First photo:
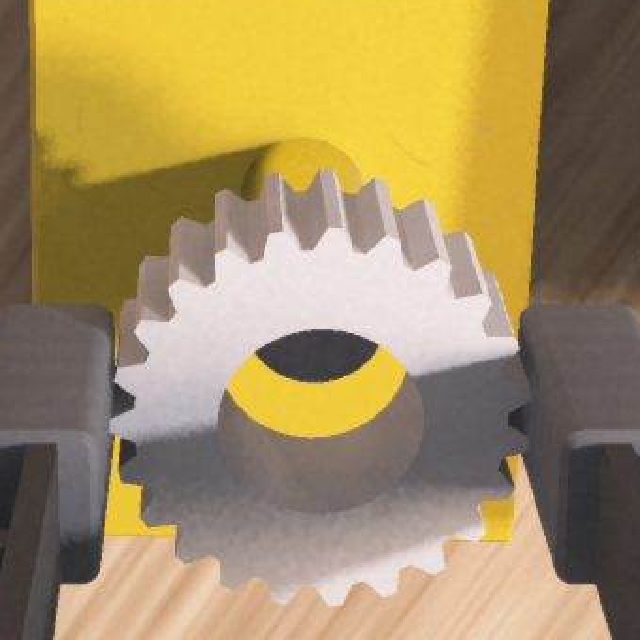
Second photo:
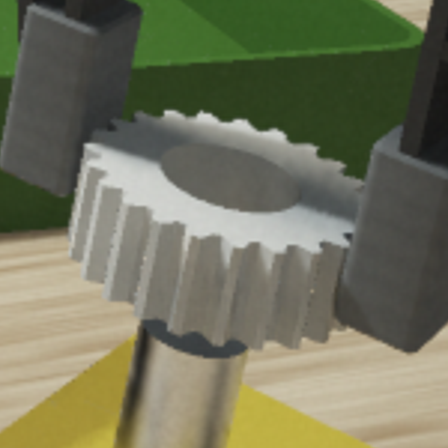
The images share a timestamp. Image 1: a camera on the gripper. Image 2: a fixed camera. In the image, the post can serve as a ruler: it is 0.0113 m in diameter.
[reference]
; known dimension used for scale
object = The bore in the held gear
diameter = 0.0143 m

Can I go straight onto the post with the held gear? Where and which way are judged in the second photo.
Yes. It's lined up and straight, so guide it straight on.
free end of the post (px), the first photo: (315, 317)
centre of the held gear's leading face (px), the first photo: (313, 351)
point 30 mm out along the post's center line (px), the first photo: (337, 531)
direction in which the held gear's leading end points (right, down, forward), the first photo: [-0.01, -0.27, 0.96]
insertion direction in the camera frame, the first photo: [0.00, -0.27, 0.96]
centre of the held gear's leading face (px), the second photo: (210, 270)
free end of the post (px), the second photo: (195, 327)
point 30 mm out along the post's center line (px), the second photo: (253, 61)
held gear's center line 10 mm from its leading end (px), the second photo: (229, 182)
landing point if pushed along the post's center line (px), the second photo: (196, 332)
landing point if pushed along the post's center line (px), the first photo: (309, 309)

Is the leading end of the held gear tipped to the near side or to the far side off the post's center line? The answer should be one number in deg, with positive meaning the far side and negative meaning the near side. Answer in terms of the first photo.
0

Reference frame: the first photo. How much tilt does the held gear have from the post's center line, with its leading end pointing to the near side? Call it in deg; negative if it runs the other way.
0
